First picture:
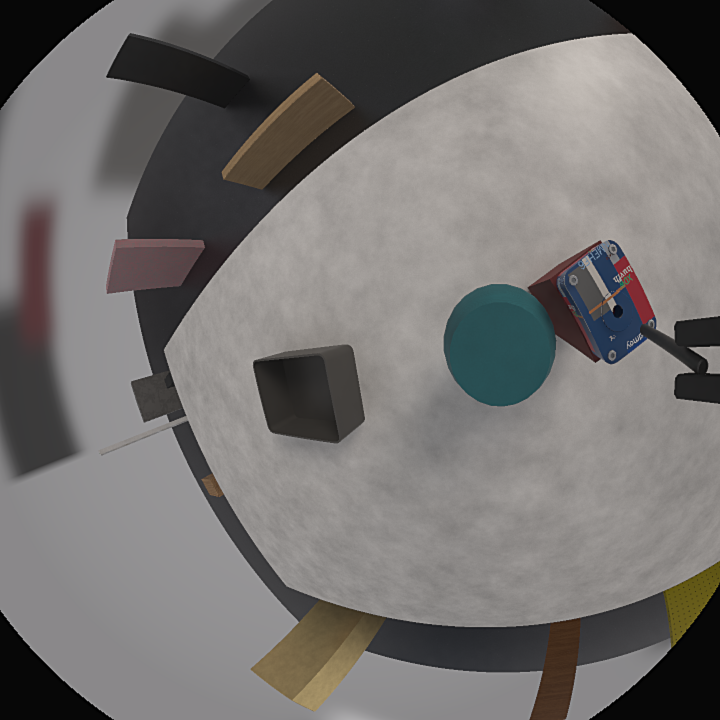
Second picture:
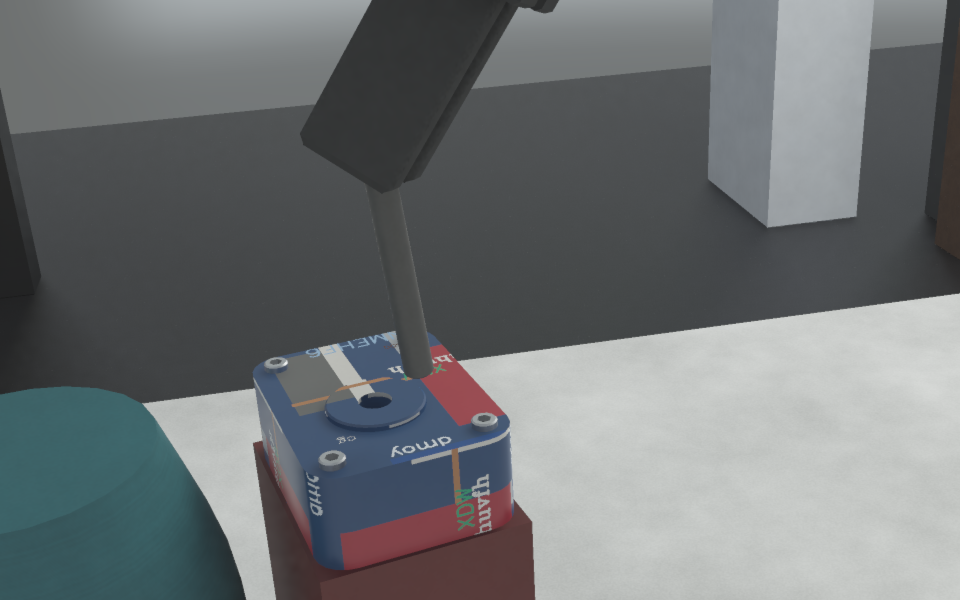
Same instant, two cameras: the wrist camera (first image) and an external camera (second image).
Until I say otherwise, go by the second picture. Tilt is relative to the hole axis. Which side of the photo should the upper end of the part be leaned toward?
The right.
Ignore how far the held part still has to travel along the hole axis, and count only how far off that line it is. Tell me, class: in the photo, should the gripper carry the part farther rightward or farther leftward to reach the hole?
It should carry it farther leftward.
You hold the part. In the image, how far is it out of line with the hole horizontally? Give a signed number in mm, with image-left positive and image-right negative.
-9 mm
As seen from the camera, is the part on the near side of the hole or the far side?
near
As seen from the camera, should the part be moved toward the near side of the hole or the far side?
far
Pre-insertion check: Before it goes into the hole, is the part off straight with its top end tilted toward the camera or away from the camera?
Its top end is tilted 4° toward the camera.
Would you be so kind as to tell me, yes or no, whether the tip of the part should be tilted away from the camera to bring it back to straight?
No
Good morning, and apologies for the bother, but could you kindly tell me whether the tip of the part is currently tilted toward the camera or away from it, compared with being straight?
Away
